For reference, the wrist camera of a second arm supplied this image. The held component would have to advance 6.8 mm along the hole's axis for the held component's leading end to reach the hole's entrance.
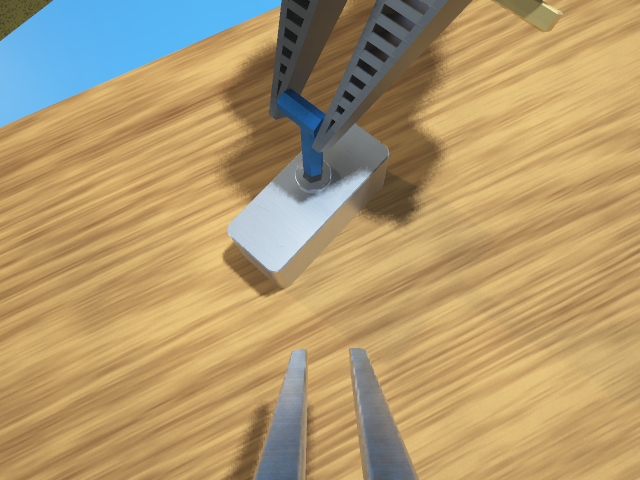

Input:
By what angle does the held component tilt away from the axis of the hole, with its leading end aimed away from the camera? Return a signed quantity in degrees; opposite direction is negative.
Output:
1

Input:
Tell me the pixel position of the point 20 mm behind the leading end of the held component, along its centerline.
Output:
[312, 147]

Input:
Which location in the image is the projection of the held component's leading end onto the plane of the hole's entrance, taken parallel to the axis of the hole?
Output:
[314, 174]

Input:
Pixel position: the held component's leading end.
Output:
[313, 168]

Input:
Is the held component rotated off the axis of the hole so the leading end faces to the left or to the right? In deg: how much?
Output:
3 degrees left

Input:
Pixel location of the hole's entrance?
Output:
[313, 173]

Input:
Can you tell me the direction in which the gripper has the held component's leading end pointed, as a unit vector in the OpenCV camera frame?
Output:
[0.01, 0.30, 0.95]

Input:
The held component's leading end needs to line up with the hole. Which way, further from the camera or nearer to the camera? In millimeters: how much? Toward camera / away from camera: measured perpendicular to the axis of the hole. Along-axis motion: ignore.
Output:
0.6 mm further
